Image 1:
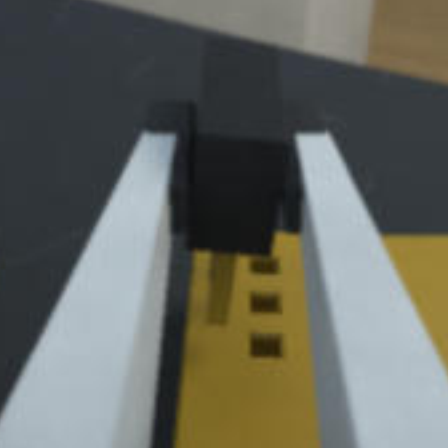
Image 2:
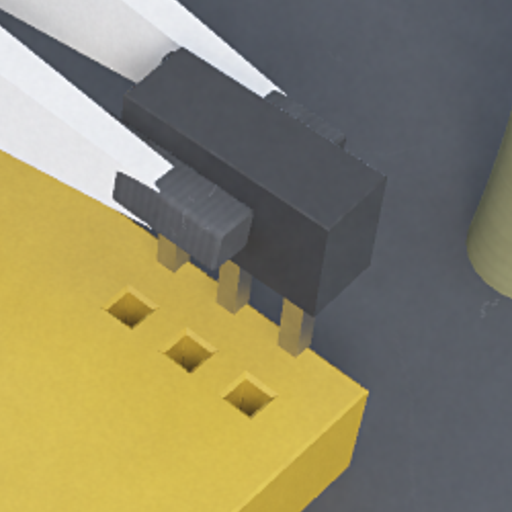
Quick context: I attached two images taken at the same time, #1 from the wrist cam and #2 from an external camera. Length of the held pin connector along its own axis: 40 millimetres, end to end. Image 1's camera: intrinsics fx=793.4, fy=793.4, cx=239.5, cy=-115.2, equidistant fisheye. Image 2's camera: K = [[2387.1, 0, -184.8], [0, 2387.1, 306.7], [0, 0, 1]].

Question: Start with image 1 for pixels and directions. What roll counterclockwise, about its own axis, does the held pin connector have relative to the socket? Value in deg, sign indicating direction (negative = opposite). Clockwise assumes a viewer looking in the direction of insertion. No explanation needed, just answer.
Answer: +1
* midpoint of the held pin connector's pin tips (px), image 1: (218, 276)
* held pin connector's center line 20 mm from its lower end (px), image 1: (229, 186)
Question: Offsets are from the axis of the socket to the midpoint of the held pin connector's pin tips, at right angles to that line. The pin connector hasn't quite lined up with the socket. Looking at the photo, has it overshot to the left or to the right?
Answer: It has overshot to the left.
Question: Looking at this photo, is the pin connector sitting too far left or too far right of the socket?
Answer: It's sitting too far left.
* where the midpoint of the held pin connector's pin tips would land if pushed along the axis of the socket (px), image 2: (229, 321)
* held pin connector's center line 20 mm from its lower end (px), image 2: (242, 221)
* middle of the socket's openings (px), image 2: (188, 350)
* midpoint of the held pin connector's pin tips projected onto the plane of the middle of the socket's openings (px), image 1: (216, 296)
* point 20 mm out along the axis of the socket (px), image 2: (201, 270)
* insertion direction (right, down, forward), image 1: [-0.08, 0.98, 0.17]
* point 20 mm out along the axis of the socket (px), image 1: (274, 214)
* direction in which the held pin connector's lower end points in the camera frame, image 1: [-0.11, 0.98, 0.18]
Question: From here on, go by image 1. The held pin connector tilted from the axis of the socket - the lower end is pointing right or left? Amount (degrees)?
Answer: 2° left
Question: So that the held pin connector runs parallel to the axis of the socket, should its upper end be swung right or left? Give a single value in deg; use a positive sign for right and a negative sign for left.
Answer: -2
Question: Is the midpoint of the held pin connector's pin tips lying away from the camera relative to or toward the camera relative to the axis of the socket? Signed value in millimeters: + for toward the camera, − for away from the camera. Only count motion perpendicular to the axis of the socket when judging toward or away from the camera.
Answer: -0.3
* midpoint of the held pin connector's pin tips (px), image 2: (232, 301)
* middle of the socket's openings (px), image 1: (263, 302)
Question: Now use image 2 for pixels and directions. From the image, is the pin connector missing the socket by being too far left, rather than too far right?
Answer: No
